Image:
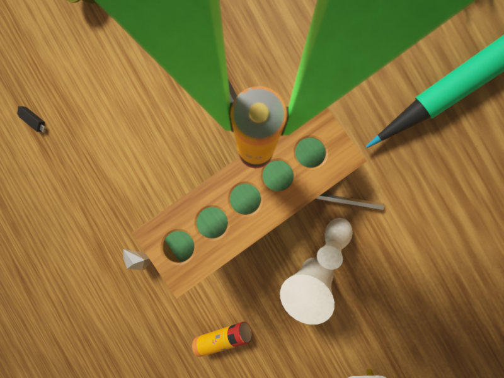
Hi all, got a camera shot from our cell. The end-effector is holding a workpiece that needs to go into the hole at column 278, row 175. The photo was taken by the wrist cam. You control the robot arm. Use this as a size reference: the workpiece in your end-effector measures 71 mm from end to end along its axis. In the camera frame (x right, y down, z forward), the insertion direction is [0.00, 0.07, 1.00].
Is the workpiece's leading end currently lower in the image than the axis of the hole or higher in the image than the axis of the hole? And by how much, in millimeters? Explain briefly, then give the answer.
Leading end at (255, 151), hole at (278, 175)
Gap along the axis ≈ 23.0 mm
Pushed straight in, it lands at (255, 158)
Its miss has a component of 17.4 px up in the image
Scale that way ≈ 1.45 px/mm
Offset = 17.4 / 1.45 = 12.0 mm
Answer: higher, 12.0 mm
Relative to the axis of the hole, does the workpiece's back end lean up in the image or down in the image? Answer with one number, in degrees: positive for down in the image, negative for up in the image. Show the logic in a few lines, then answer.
Leading end at (255, 151)
50 mm back along its center line: (257, 128)
If it were straight, that would be at (257, 128)
The difference has a component of 0.0 px up in the image
At about 2.24 px/mm, that's 0.0 / 2.24 = 0.0 mm
Its back end leans asin(0.0 / 50) = 0° that way
Answer: 0
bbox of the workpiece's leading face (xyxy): [238, 134, 272, 168]
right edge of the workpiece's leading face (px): (272, 151)
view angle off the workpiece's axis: 12°
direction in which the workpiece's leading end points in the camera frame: [0.00, 0.07, 1.00]
